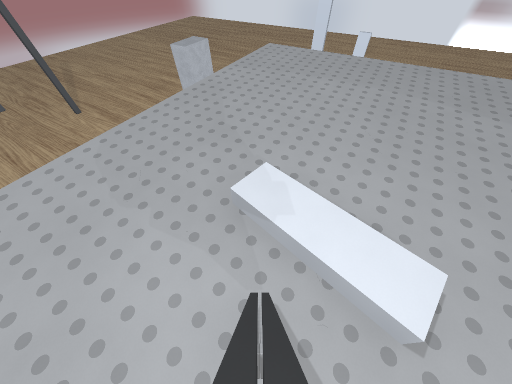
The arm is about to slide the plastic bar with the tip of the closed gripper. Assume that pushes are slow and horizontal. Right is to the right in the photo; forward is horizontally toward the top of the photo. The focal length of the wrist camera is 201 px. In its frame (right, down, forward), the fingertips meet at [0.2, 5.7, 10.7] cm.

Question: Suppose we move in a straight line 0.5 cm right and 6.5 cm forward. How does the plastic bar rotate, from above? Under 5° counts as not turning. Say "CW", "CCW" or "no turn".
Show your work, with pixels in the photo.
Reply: The push goes from [259, 298] to [265, 201].
In the photo, it goes mostly up.
The center of mass is at [317, 231].
The push's line passes left of the center of mass.
Pushing up, left of the center of mass, turns it clockwise.
Answer: CW

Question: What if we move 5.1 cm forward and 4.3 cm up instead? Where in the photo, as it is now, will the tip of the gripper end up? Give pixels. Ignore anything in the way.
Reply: [258, 172]
